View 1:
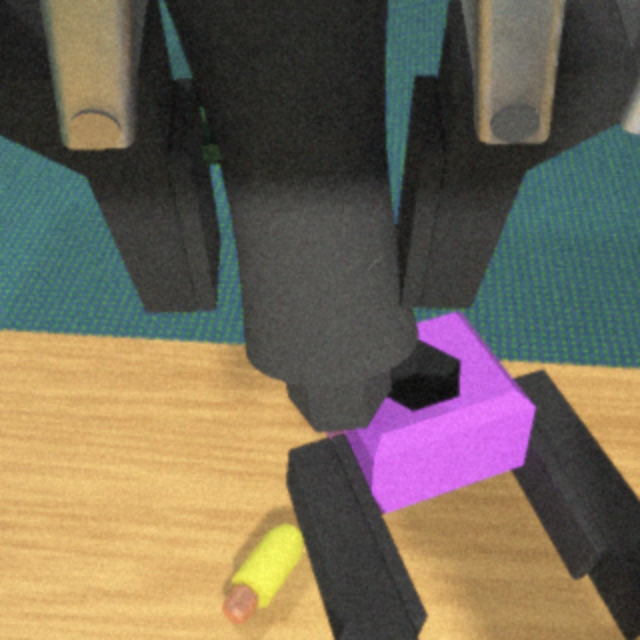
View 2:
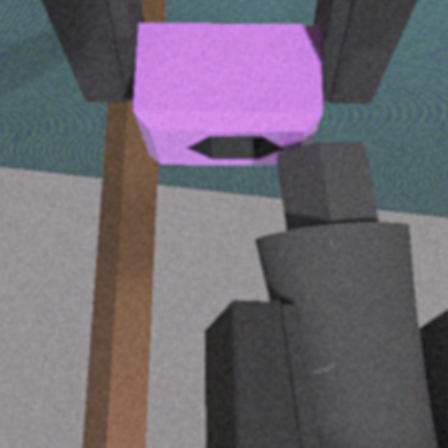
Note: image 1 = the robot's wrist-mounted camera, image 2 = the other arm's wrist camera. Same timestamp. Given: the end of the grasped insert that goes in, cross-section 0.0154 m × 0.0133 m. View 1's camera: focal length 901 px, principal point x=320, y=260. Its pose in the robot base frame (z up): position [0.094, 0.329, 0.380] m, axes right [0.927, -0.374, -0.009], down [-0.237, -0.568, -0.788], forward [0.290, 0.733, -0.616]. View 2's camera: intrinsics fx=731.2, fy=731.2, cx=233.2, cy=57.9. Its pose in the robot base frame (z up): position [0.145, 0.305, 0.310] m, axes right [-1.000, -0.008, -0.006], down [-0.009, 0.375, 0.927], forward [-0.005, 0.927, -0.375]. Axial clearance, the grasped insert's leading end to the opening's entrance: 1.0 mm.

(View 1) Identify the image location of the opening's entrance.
x=416, y=373

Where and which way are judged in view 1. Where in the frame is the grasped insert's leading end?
x=340, y=396

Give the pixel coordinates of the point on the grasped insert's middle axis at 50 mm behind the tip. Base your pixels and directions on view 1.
x=295, y=106

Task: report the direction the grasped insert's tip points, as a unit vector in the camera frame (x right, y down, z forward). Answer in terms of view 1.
[0.12, 0.75, 0.65]

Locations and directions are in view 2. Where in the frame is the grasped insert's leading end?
x=320, y=153

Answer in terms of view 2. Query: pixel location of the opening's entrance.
x=235, y=148

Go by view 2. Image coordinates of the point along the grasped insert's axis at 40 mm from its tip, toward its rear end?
x=367, y=444

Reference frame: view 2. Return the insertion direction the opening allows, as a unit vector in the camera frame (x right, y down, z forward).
[0.01, -0.92, 0.39]

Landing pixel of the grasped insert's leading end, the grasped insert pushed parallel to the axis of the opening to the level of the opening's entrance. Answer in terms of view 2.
x=320, y=147

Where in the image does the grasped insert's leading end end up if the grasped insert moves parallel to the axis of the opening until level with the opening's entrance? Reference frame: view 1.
x=340, y=401

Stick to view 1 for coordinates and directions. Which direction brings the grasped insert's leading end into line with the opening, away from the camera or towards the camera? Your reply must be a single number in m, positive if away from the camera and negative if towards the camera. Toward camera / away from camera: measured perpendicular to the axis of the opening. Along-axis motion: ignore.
0.0067

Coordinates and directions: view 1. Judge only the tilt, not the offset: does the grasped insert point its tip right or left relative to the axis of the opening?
Right

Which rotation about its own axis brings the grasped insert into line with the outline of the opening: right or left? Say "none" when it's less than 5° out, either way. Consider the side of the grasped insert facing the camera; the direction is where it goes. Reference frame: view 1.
Right

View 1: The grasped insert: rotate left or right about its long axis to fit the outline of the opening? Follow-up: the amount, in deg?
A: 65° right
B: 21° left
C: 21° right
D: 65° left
C

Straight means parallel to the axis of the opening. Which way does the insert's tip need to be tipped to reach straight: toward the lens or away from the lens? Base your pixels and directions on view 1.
Toward the lens, by 3°.
